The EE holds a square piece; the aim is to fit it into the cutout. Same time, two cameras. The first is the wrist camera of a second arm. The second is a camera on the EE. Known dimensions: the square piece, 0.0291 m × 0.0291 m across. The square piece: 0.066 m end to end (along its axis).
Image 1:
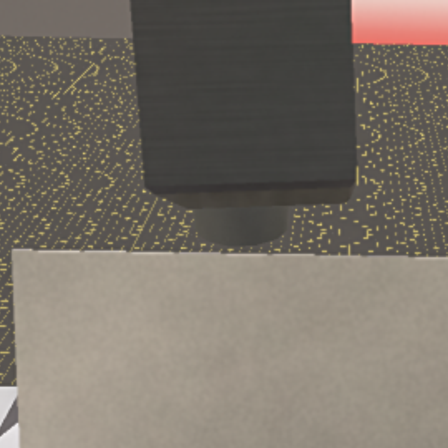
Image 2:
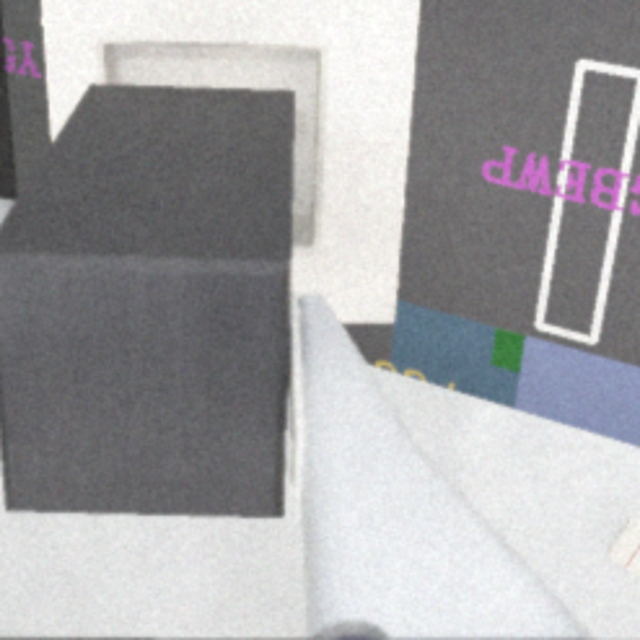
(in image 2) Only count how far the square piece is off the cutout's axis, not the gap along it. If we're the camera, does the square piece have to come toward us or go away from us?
toward us
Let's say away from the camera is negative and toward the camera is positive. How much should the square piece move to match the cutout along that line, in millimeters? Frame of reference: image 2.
+1.5 mm
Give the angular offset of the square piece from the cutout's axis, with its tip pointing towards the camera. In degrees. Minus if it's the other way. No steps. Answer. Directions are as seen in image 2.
-3
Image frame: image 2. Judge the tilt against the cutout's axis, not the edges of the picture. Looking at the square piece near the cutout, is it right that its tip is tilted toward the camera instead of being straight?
No
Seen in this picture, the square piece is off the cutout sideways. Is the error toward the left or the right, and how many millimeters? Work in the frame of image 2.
Toward the left, 2.3 mm
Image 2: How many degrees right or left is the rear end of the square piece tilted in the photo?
2° left.
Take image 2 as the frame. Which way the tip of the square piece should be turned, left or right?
It should be turned to the left.
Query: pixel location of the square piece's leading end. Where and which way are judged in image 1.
(260, 199)
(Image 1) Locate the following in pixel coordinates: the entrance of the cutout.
(254, 261)
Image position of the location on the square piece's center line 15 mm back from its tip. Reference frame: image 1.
(254, 98)
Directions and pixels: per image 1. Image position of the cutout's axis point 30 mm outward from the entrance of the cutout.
(254, 65)
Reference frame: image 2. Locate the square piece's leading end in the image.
(194, 182)
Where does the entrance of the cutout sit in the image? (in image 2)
(213, 152)
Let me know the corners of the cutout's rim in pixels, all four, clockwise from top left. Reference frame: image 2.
(102, 46), (322, 52), (314, 249), (111, 246)
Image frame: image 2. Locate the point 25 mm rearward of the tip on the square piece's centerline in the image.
(178, 245)
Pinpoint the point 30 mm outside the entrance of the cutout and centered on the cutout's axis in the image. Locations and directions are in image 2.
(204, 233)
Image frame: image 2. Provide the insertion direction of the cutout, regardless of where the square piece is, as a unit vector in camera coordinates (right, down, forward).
[-0.04, -0.48, 0.88]
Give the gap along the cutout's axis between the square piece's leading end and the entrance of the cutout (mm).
9.4
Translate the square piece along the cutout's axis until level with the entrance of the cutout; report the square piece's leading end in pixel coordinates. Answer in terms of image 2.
(197, 159)
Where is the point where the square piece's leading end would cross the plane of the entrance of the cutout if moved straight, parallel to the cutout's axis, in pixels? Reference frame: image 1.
(260, 260)
